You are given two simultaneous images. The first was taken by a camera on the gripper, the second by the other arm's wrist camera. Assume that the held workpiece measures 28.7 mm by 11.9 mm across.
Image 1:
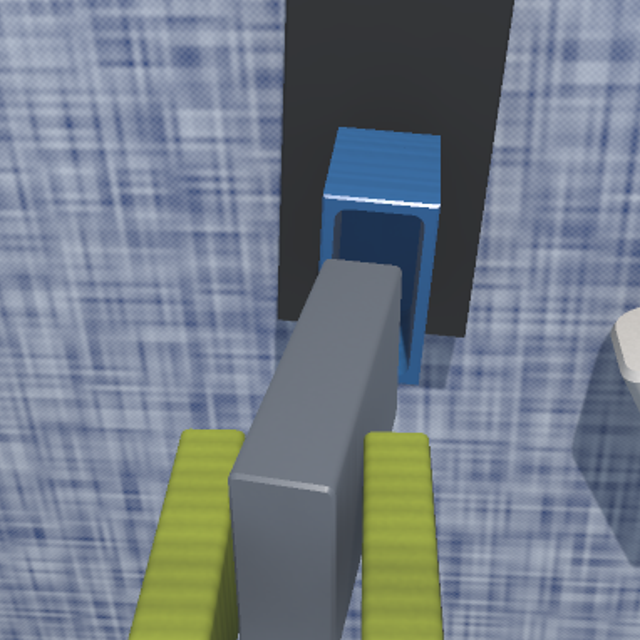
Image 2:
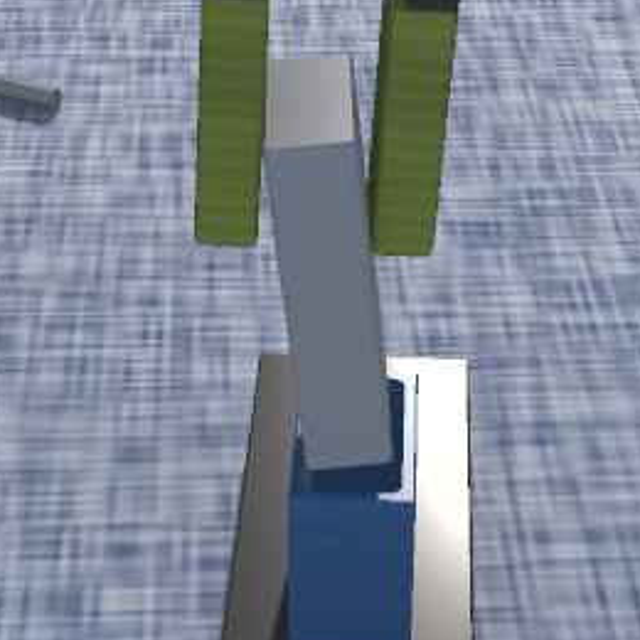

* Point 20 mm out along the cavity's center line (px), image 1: (364, 373)
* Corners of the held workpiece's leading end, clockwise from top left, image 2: (308, 367), (383, 359), (389, 462), (309, 470)
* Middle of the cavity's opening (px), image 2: (355, 432)
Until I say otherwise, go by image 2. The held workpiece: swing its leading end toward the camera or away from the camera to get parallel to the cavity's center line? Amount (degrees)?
Away, 1 degree
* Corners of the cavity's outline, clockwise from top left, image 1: (334, 208), (426, 216), (407, 376), (325, 368)
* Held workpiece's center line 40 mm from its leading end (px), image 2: (315, 154)
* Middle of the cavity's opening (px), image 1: (373, 296)
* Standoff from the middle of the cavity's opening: 0.61 cm
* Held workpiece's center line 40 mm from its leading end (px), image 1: (299, 527)
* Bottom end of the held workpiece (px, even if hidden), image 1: (361, 339)
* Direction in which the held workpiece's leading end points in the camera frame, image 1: [0.19, -0.47, 0.86]
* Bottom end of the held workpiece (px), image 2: (347, 413)
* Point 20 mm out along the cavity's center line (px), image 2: (357, 312)
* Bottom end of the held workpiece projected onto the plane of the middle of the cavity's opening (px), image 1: (364, 317)
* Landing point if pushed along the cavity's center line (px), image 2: (347, 448)
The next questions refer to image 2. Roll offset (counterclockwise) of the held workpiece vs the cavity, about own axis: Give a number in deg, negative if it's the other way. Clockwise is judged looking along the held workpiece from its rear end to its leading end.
+3
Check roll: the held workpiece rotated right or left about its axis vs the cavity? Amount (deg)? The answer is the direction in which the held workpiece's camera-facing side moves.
Right, 3 degrees
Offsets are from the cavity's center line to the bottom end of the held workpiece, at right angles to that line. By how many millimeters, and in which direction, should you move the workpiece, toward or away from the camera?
4.2 mm away from the camera
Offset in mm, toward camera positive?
4.2 mm
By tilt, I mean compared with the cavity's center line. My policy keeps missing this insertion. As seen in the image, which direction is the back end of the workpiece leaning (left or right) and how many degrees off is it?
Left, 7 degrees
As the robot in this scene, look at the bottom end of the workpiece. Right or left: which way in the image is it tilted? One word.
right
